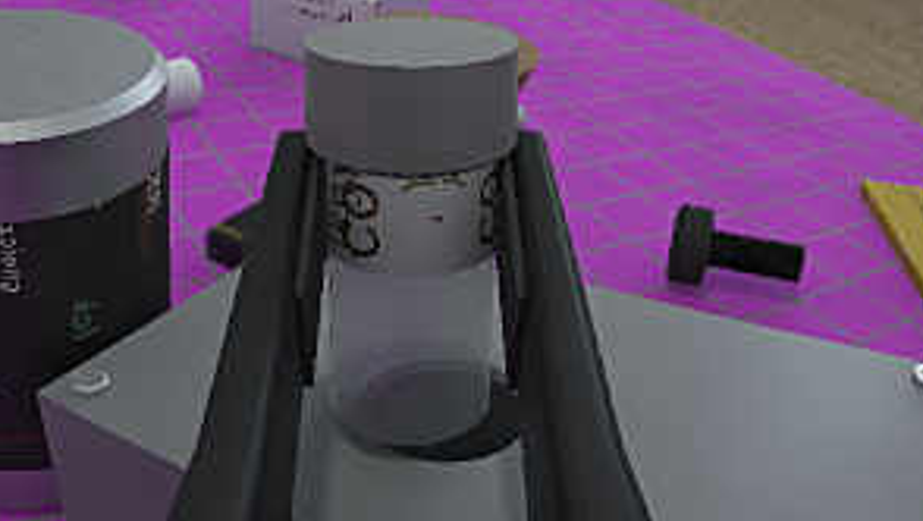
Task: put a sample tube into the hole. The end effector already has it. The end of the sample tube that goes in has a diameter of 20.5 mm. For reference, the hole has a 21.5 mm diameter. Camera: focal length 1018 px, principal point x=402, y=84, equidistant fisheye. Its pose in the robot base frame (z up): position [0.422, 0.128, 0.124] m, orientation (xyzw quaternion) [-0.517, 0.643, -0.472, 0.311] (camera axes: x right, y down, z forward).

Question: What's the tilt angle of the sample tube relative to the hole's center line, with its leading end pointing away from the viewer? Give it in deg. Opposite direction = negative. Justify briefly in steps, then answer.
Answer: If it were straight, the sample tube would be seen about 54° from end-on
It's seen about 56° from end-on
Its rear end leans 56 - 54 = 2° away from the viewer, so its leading end points toward the viewer
Answer: -2
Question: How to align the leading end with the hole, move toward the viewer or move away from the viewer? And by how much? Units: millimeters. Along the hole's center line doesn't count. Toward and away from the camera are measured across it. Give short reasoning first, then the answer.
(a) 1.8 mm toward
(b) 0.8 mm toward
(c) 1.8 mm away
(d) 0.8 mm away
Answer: Leading end at x=410, y=404, hole at x=446, y=407
Gap along the axis ≈ 1.6 mm
Pushed straight in, it lands at x=410, y=414
Its miss has a component of 7.9 px toward the viewer
Scale that way ≈ 4.41 px/mm
Offset = 7.9 / 4.41 = 1.8 mm
Answer: c
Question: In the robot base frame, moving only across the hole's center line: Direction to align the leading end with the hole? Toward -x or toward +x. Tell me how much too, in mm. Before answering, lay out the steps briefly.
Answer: Move to the right ≈ 4.8 mm, along [-0.30, -0.95, 0.09]
Move away from the viewer ≈ 1.8 mm, along [0.95, -0.31, -0.05]
x: 4.8 × -0.3 + 1.8 × 0.95 = 0.3 mm
Answer: +x, 0.3 mm
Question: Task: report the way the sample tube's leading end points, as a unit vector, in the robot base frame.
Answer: [-0.12, -0.06, -0.99]
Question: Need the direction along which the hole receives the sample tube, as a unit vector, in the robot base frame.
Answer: [-0.08, -0.07, -0.99]
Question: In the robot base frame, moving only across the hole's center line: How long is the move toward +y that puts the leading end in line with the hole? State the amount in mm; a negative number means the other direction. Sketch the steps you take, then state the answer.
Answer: Move to the right ≈ 4.8 mm, along [-0.30, -0.95, 0.09]
Move away from the viewer ≈ 1.8 mm, along [0.95, -0.31, -0.05]
y: 4.8 × -0.95 + 1.8 × -0.31 = -5.1 mm
Answer: -5.1
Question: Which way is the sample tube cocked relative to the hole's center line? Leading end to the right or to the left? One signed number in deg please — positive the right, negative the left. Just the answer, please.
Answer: 0
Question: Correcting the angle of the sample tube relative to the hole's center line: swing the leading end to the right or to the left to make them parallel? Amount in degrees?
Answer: 0°
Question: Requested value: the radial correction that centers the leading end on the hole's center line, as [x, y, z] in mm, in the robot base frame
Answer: [0.3, -5.1, 0.3]
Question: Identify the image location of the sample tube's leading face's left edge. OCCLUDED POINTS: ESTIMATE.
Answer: x=340, y=403
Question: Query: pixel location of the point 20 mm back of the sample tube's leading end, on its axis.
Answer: x=410, y=269
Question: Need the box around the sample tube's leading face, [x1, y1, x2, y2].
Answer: [340, 368, 480, 445]
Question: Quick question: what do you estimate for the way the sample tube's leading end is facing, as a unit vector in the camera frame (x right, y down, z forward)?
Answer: [0.00, 0.96, 0.27]
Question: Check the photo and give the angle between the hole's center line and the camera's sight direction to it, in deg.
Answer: 54°
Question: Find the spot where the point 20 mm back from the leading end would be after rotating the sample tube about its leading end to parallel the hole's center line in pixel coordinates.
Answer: x=410, y=272
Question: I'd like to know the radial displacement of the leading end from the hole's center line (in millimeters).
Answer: 5.1 mm
